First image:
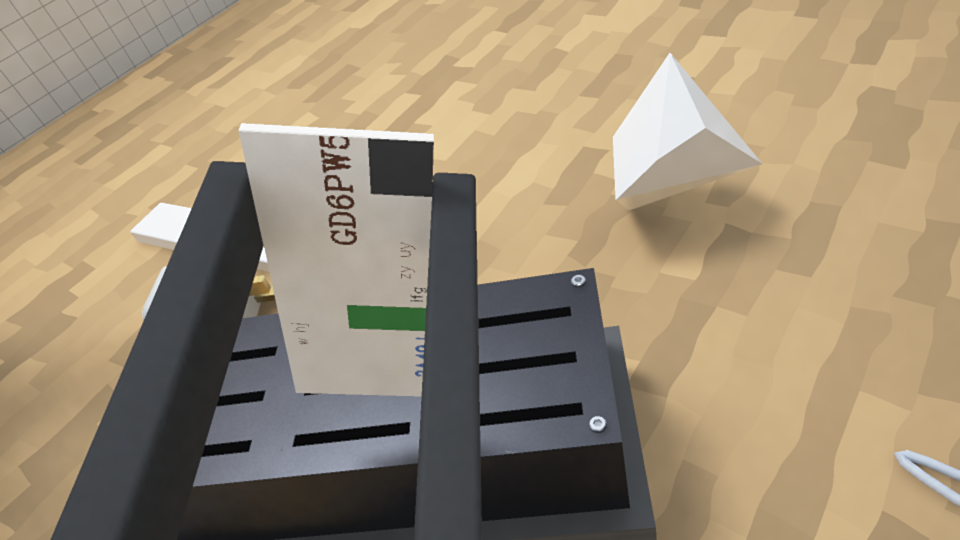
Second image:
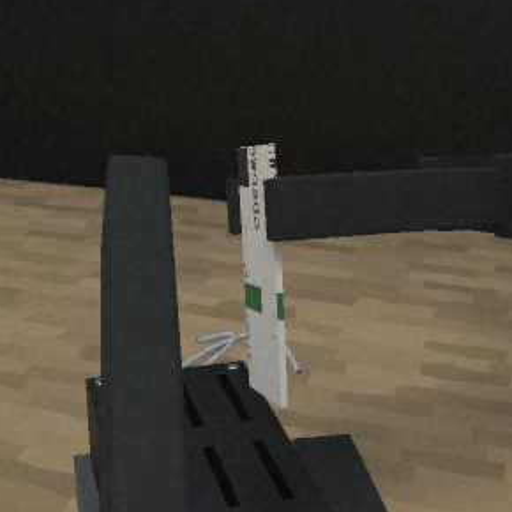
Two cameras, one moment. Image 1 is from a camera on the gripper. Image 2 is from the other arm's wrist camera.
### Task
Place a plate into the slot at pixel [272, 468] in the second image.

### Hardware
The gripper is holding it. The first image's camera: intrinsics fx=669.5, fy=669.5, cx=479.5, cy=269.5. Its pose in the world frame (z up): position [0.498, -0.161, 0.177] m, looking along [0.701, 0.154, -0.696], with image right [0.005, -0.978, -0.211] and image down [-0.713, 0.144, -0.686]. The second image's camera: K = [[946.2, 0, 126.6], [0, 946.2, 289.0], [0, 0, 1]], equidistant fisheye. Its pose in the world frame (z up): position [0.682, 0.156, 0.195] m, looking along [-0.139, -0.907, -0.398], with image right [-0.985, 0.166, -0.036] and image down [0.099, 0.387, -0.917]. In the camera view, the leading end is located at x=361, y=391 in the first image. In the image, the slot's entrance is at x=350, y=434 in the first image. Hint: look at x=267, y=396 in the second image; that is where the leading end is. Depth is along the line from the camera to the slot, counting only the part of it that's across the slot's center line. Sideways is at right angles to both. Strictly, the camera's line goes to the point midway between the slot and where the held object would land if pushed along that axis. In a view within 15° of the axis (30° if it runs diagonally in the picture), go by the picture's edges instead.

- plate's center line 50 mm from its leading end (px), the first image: x=349, y=257
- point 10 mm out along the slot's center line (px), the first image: x=338, y=415
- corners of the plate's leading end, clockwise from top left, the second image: x=249, y=386, x=255, y=385, x=287, y=407, x=281, y=408
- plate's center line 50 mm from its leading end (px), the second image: x=260, y=243
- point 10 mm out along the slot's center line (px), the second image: x=273, y=442
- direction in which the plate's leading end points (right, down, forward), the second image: [0.07, 0.99, 0.12]
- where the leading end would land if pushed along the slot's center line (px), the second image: x=265, y=450
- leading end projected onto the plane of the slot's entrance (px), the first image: x=386, y=433
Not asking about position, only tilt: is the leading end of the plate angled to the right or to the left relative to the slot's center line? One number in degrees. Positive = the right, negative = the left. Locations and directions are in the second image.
4
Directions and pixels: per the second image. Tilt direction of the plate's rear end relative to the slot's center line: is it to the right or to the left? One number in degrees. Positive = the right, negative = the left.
-4
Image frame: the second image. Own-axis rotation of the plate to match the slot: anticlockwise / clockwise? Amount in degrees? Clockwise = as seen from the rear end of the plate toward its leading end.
clockwise, 1°
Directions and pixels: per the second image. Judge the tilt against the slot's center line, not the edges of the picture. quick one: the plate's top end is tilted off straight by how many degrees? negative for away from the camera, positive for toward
-16°
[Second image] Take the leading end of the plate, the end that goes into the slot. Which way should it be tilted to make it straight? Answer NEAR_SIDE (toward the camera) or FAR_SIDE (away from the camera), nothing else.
FAR_SIDE
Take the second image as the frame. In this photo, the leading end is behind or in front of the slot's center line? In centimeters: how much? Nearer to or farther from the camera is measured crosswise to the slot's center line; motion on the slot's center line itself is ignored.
behind, 1.05 cm
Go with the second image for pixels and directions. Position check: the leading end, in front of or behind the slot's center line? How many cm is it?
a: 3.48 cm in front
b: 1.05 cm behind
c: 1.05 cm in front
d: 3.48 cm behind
b
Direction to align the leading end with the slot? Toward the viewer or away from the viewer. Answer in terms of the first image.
away
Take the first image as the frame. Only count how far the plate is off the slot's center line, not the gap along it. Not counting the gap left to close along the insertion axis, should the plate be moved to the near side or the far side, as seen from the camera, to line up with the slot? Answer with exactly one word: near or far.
far
